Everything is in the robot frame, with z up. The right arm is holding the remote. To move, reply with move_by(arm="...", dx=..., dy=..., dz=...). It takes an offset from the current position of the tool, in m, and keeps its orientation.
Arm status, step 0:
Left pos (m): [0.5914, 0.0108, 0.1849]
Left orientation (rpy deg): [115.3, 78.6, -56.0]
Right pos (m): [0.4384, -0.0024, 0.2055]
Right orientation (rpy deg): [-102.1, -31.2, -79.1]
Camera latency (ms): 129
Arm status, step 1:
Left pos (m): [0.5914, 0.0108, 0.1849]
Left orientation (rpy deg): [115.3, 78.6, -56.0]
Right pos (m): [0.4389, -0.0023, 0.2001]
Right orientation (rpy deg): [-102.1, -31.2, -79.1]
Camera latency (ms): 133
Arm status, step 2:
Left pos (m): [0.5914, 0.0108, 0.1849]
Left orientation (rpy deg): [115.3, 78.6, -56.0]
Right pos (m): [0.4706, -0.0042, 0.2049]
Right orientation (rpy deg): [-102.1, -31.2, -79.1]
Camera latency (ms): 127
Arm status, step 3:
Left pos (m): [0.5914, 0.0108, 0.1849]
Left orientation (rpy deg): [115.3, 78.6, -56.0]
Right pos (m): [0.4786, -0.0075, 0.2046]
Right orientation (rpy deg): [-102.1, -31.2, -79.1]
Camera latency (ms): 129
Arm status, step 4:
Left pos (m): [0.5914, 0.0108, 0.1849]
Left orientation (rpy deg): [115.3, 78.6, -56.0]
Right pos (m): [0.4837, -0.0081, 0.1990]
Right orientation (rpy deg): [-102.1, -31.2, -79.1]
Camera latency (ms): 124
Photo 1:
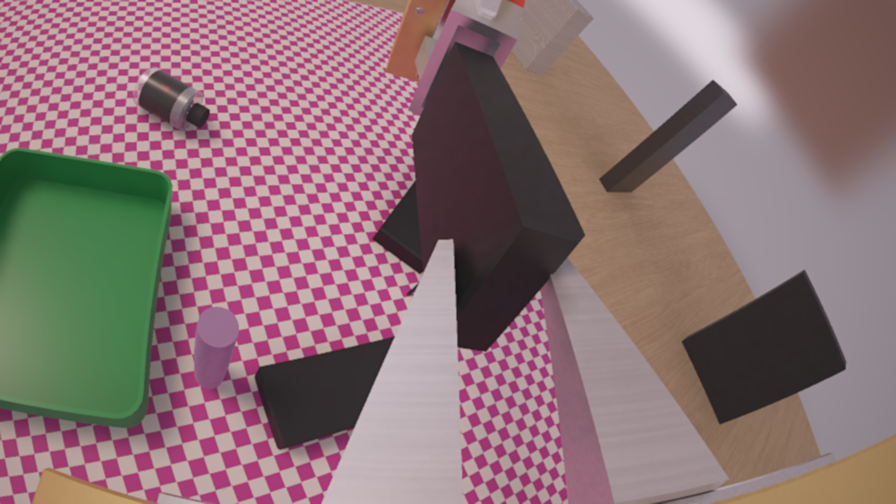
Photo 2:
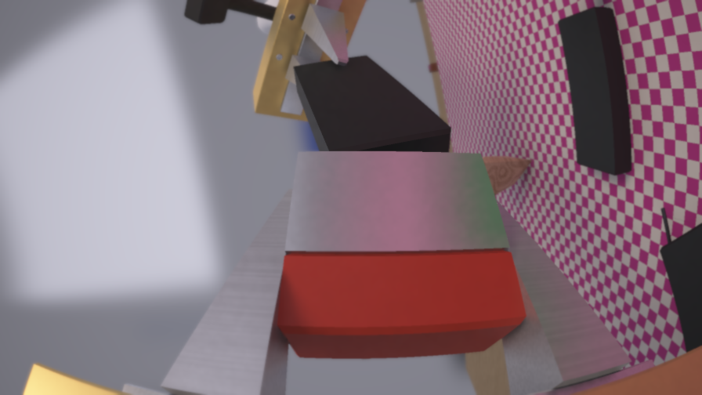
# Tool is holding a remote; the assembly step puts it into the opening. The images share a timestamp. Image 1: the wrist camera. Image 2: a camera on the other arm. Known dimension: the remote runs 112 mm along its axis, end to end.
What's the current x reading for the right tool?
0.4837 m
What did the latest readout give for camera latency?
124 ms
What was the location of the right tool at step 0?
[0.4384, -0.0024, 0.2055]
